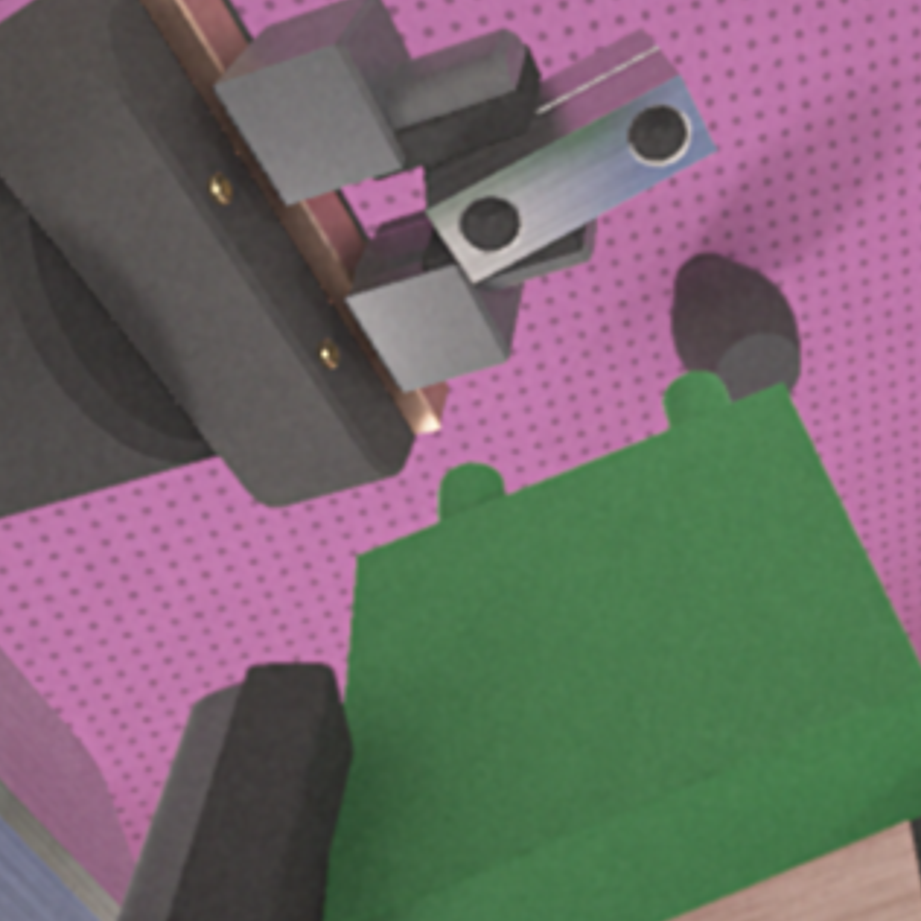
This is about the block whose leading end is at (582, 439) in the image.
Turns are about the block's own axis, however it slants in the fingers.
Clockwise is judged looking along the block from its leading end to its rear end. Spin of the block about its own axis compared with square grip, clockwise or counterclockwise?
Clockwise
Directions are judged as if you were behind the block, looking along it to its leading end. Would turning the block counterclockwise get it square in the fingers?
No
